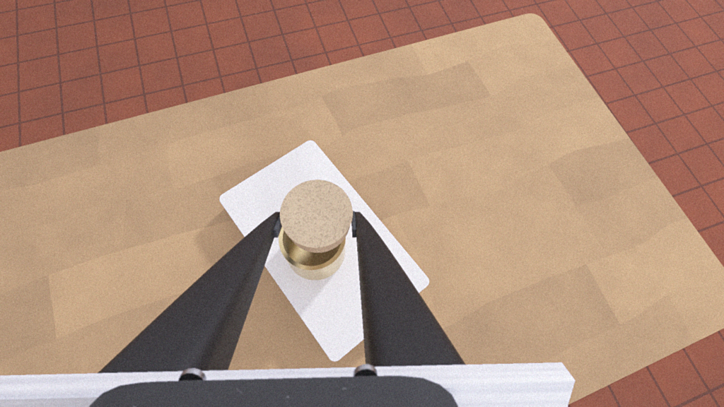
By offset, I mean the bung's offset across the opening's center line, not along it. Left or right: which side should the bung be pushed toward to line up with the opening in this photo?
left
